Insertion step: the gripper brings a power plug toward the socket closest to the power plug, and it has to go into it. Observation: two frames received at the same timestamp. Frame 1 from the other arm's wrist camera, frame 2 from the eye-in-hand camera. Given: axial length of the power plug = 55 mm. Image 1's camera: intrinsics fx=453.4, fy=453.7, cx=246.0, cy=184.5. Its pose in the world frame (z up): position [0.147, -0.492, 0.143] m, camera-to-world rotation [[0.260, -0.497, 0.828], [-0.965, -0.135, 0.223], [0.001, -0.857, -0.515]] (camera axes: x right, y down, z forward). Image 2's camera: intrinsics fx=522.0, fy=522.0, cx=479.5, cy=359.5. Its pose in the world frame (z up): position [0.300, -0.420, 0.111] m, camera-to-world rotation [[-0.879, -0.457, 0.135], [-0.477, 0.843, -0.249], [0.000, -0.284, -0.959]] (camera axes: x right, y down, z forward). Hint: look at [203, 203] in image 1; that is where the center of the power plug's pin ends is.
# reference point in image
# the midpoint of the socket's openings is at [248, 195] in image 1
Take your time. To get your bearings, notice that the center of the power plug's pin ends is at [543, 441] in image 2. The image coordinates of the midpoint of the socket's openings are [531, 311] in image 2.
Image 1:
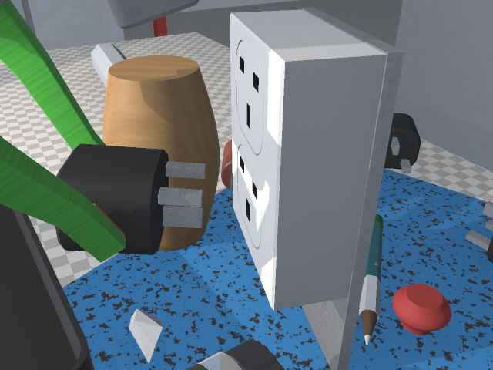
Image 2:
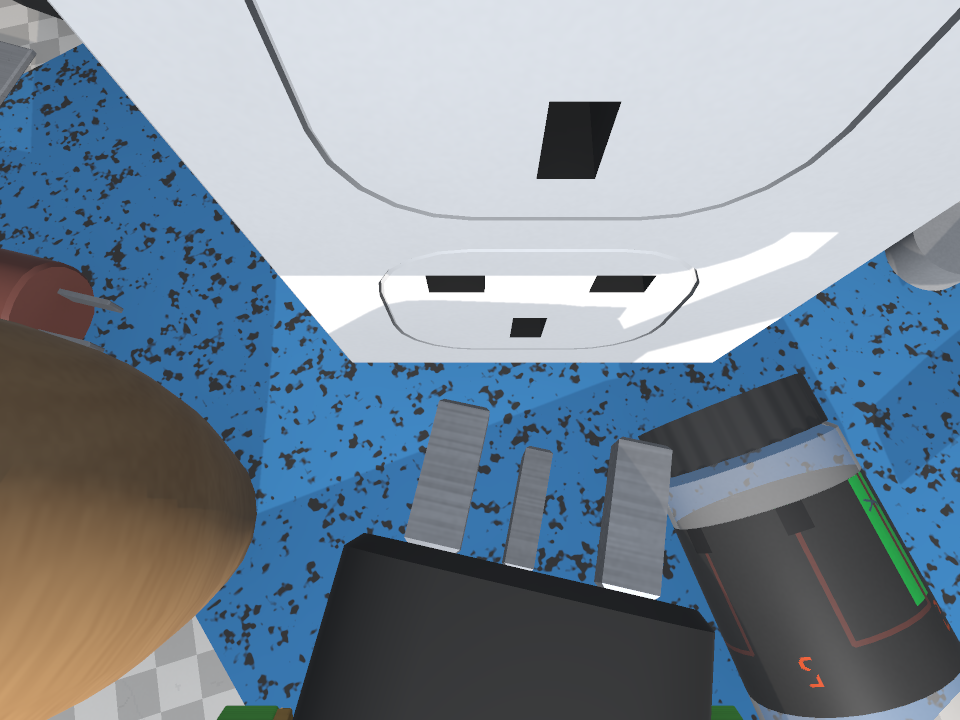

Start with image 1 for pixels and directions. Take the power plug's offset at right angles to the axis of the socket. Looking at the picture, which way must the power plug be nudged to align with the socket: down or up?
Up

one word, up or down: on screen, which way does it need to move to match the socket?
up

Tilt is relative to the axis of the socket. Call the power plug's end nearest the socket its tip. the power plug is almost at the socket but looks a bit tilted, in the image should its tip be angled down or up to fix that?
its tip should be angled up.

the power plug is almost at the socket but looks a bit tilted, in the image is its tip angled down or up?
its tip is angled down.

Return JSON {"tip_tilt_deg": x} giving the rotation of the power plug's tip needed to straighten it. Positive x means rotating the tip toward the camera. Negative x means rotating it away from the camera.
{"tip_tilt_deg": -8}

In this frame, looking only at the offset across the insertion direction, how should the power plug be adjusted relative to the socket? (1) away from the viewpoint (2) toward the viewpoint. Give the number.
1

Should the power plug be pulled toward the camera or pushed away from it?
pushed
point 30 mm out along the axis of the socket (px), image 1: [178, 204]
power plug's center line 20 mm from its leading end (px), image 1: [155, 200]
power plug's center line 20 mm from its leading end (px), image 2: [516, 594]
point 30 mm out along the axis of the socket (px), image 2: [538, 519]
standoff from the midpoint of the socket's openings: 19.6 mm
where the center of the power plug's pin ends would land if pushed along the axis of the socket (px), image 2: [538, 311]
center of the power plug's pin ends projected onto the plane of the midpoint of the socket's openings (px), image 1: [248, 197]
